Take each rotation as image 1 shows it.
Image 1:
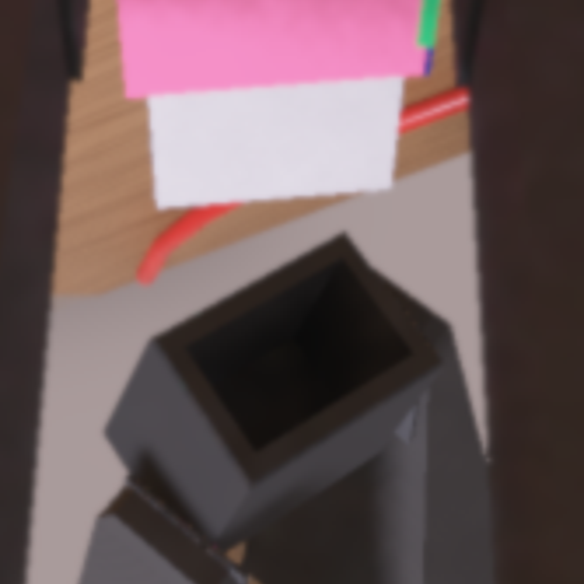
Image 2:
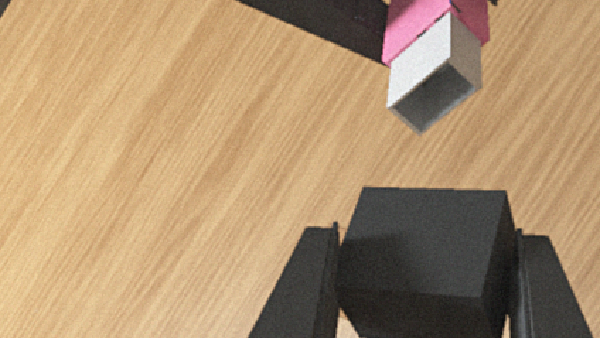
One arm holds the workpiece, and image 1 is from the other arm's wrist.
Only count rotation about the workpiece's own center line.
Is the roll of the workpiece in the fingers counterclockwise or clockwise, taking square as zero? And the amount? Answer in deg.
Clockwise, 16°
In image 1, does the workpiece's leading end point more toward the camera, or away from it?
Toward
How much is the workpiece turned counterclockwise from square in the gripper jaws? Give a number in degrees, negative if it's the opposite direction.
-16
